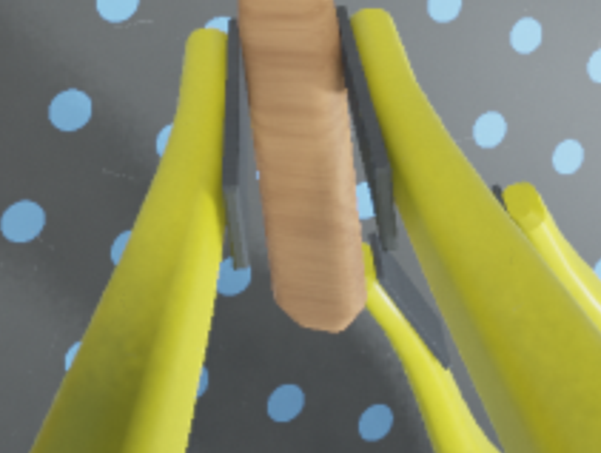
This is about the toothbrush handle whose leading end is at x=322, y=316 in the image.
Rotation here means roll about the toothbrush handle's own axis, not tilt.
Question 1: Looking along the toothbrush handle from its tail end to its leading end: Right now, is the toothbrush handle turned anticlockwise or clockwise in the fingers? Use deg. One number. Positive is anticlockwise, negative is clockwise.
-18
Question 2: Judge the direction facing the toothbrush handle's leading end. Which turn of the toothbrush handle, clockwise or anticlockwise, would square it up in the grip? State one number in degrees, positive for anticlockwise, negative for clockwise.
-18
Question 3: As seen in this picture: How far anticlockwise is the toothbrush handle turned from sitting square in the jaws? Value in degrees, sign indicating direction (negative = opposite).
-18
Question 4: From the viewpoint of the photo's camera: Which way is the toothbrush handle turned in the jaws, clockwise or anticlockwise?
clockwise
